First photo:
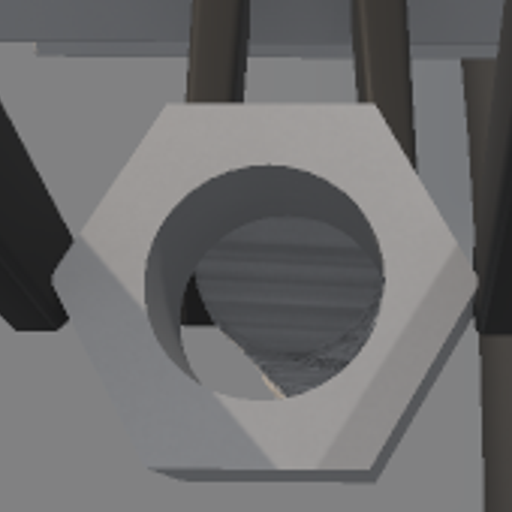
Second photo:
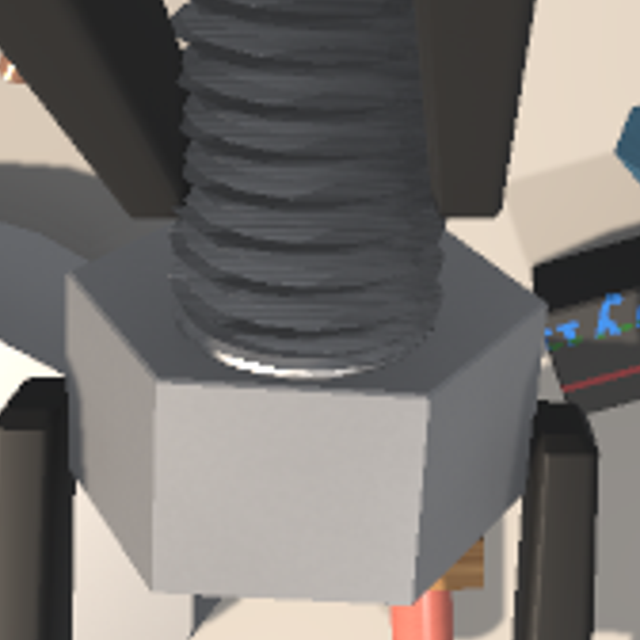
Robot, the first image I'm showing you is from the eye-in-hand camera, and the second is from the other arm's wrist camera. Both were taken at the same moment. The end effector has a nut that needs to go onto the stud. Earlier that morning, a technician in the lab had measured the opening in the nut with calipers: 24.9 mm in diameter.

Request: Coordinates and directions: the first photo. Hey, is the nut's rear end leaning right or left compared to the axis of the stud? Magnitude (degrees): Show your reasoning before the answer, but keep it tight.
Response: Leading end at (284, 317)
20 mm back along its center line: (264, 280)
If it were straight, that would be at (267, 286)
The difference has a component of 2.6 px left
At about 9.7 px/mm, that's 2.6 / 9.7 = 0.3 mm
Its rear end leans asin(0.3 / 20) = 1° that way, so its leading end points right
Final answer: Left, 1°

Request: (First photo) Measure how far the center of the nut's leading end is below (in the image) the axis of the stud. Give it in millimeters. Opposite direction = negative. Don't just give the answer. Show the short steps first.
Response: Leading end at (284, 317), stud at (288, 257)
Gap along the axis ≈ 0.9 mm
Pushed straight on, it lands at (285, 318)
Its miss has a component of 61.0 px toward the bottom of the picture
Scale that way ≈ 8.23 px/mm
Offset = 61.0 / 8.23 = 7.4 mm
Final answer: +7.4

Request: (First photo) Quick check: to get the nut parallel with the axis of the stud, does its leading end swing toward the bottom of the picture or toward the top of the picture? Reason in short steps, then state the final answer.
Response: Leading end at (284, 317)
20 mm back along its center line: (264, 280)
If it were straight, that would be at (267, 286)
The difference has a component of 6.1 px toward the top of the picture
At about 9.54 px/mm, that's 6.1 / 9.54 = 0.6 mm
Its rear end leans asin(0.6 / 20) = 2° that way, so its leading end points toward the bottom of the picture
Final answer: Up

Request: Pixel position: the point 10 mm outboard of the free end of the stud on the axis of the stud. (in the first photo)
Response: (281, 239)

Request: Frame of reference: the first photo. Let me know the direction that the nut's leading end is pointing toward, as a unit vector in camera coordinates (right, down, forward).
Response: [0.01, 0.24, 0.97]

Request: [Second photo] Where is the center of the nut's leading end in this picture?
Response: (309, 286)

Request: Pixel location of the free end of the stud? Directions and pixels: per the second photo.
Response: (306, 316)

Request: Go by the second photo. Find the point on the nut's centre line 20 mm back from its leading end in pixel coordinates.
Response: (299, 474)

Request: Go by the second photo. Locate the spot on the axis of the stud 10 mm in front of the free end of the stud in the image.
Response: (302, 414)

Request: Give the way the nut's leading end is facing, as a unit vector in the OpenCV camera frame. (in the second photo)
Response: [0.09, -0.94, -0.33]

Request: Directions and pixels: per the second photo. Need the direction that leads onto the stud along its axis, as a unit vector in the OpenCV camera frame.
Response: [0.07, -0.93, -0.36]

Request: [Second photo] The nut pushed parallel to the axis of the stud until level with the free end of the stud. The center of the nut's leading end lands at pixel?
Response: (309, 277)

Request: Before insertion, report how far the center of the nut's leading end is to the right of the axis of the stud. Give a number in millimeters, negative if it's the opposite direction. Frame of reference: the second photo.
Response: +0.2
